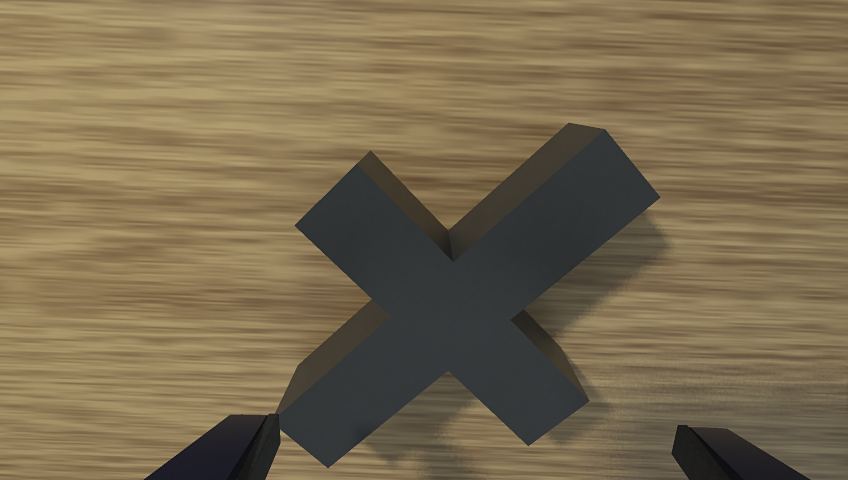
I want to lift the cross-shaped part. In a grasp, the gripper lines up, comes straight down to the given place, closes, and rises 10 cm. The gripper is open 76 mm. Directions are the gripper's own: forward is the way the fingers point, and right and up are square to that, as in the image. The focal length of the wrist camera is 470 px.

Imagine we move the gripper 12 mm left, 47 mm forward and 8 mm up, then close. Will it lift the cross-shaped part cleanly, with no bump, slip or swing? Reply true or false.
true

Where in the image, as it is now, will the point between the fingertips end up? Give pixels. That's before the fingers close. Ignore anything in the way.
(421, 296)

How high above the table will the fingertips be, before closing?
10 mm
